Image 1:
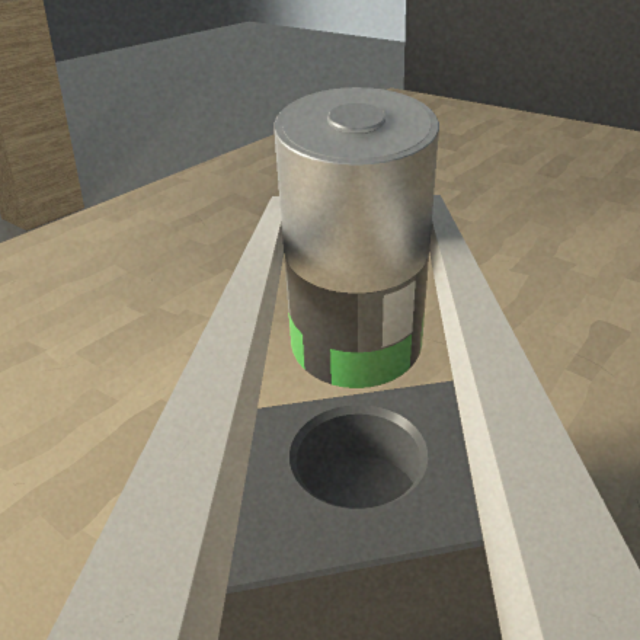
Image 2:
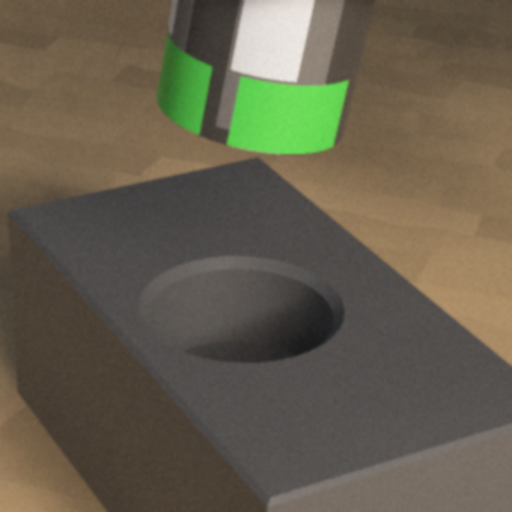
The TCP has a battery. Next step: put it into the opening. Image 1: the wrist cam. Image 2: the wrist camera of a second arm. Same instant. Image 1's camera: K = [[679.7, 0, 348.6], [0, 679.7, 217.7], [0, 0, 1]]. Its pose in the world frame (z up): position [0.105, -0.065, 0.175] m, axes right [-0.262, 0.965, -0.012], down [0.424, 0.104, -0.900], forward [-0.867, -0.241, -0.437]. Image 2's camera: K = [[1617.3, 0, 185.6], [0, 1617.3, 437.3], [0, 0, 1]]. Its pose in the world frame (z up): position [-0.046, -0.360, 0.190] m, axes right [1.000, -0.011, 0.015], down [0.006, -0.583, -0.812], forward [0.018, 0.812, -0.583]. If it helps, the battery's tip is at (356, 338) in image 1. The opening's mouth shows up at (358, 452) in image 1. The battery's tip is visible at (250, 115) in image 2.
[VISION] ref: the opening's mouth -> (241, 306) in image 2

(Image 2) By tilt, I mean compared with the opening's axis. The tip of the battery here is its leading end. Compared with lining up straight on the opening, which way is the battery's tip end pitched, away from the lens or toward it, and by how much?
Toward the lens, 3°

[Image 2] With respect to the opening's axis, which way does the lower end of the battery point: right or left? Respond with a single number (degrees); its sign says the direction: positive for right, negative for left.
-9

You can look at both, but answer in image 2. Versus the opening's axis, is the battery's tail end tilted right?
yes

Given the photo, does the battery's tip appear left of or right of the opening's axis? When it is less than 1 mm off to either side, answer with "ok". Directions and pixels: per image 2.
ok
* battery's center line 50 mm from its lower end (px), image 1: (356, 168)
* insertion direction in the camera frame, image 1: [0.01, 0.90, 0.44]
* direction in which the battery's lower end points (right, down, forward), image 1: [0.01, 0.82, 0.58]
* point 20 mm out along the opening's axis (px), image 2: (245, 210)
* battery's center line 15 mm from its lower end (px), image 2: (267, 31)
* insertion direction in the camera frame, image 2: [-0.02, 0.81, 0.58]
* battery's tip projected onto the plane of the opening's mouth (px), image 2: (242, 307)
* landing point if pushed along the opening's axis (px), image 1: (357, 452)
